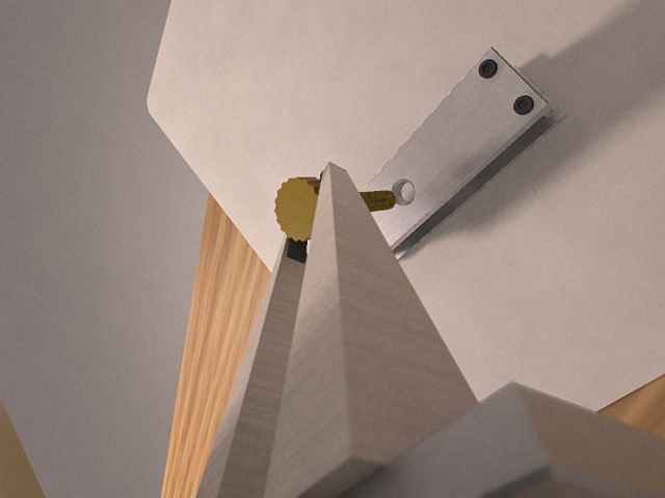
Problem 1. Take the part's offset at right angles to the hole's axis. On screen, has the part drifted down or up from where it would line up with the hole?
Down

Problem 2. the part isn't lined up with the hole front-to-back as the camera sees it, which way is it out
forward, toward the camera

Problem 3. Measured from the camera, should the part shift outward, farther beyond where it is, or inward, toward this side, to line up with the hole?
Outward

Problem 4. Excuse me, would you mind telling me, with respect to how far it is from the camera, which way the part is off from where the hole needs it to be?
Too near the camera
